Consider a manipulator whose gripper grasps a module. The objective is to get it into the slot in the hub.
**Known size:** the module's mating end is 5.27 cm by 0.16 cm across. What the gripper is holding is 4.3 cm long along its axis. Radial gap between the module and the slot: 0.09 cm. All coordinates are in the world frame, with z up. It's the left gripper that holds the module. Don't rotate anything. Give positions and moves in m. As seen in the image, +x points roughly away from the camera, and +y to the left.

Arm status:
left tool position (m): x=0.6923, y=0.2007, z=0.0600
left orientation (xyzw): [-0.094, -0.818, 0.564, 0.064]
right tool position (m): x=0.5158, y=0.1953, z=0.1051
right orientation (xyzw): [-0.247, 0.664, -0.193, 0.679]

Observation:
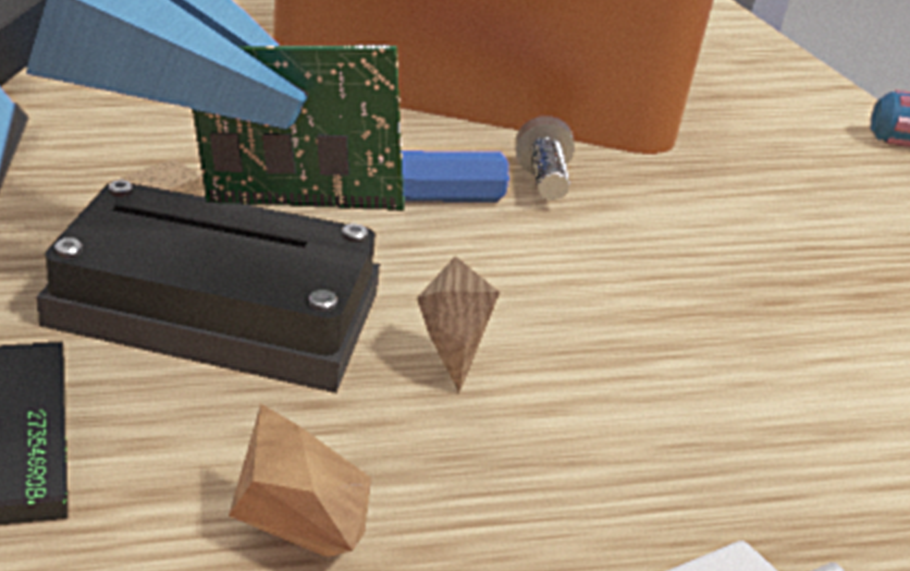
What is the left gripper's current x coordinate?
0.6923 m
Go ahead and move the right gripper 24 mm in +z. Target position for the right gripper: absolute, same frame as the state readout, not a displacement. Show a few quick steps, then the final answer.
Now at x=0.5158, y=0.1953, z=0.1051
Move by x=0.0000, y=0.0000, z=0.0240
x: 0.5158 + 0.0000 = 0.5158
y: 0.1953 + 0.0000 = 0.1953
z: 0.1051 + 0.0240 = 0.1291
So: x=0.5158, y=0.1953, z=0.1291
